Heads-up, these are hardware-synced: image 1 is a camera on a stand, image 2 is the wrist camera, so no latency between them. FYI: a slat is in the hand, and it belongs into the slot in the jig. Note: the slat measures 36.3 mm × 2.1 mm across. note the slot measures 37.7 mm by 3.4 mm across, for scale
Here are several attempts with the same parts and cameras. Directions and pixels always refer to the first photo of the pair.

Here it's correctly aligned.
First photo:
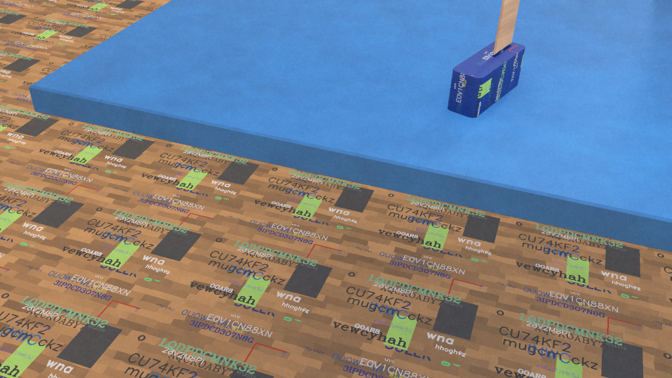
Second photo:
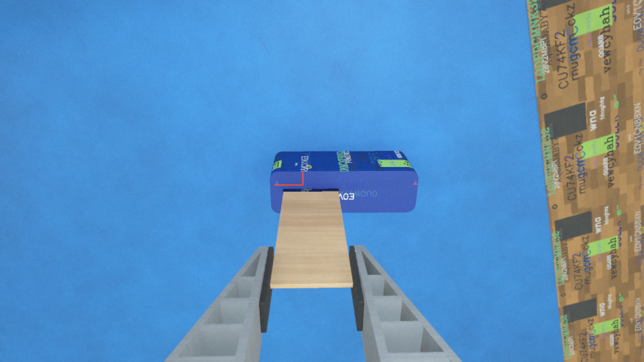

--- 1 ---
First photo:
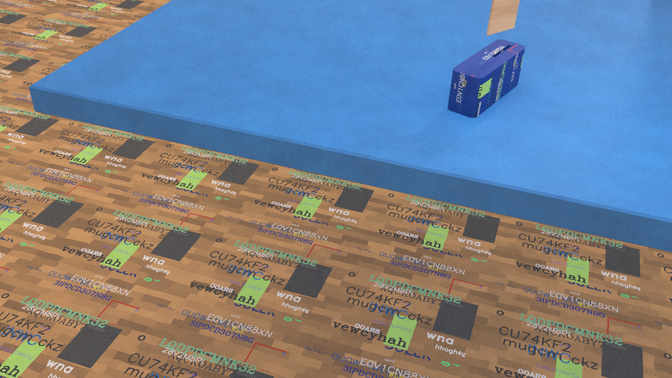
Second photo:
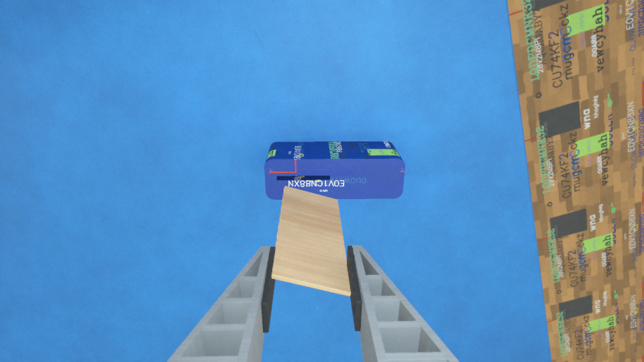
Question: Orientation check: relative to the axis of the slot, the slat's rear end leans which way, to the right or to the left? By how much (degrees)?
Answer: 0°
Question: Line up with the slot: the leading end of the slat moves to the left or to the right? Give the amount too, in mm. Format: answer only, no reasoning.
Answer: 4.7 mm right
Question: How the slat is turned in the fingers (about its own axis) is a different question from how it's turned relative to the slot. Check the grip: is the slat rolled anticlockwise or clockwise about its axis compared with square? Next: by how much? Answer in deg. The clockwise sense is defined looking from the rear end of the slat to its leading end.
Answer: 17° clockwise
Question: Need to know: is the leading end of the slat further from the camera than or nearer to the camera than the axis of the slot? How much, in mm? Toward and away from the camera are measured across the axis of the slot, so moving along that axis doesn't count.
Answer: 3.8 mm nearer

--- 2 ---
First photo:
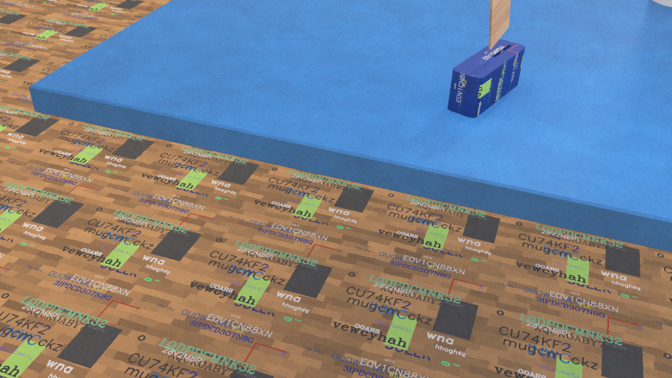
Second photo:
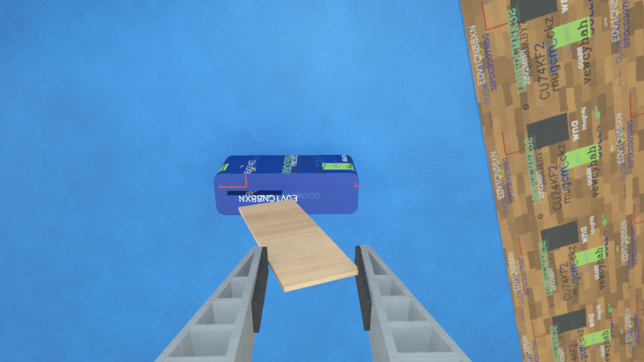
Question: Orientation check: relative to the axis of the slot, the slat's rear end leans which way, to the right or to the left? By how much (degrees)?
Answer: 5° left
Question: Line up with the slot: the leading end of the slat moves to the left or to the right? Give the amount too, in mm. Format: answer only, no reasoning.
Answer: 5.1 mm right
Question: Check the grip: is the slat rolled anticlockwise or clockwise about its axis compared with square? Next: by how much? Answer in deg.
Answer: 0°
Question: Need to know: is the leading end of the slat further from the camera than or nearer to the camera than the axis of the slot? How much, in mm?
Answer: 8.2 mm nearer
